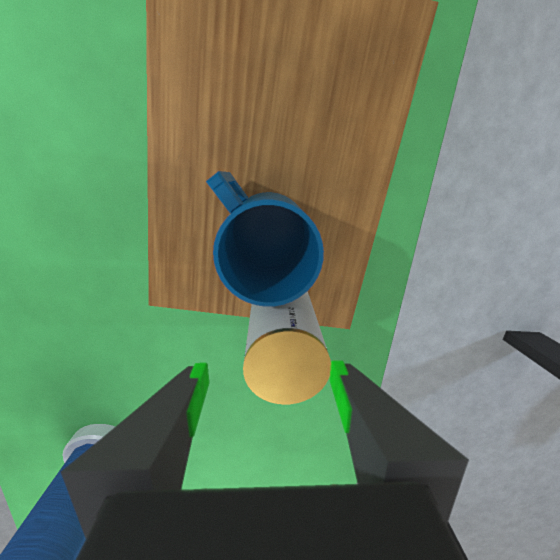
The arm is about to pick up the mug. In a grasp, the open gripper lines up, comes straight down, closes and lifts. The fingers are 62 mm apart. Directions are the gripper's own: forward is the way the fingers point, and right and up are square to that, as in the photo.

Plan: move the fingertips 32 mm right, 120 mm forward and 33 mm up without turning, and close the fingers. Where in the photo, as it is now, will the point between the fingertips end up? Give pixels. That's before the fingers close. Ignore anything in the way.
(305, 250)

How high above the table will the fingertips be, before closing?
57 mm

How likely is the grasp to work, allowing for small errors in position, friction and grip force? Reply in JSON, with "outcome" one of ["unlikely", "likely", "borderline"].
{"outcome": "likely"}

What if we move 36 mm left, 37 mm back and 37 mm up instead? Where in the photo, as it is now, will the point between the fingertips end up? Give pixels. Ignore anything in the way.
(161, 354)

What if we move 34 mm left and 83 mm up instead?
(184, 204)
